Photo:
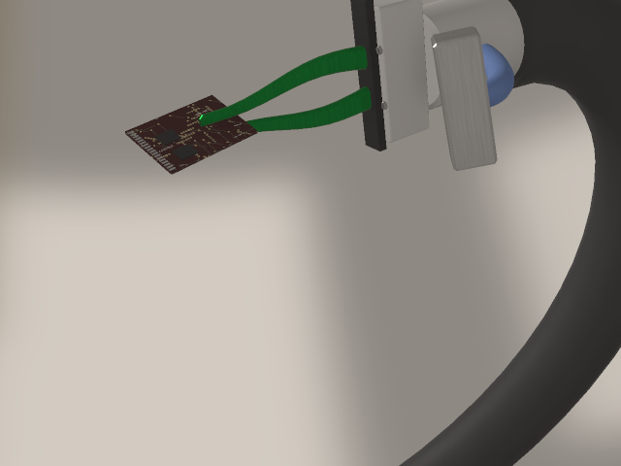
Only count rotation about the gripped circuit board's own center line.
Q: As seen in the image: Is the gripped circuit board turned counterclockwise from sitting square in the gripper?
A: no

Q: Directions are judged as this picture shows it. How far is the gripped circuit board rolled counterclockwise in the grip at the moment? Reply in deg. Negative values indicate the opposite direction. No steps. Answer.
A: -25

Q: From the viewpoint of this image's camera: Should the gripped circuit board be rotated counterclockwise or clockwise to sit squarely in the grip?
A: counterclockwise
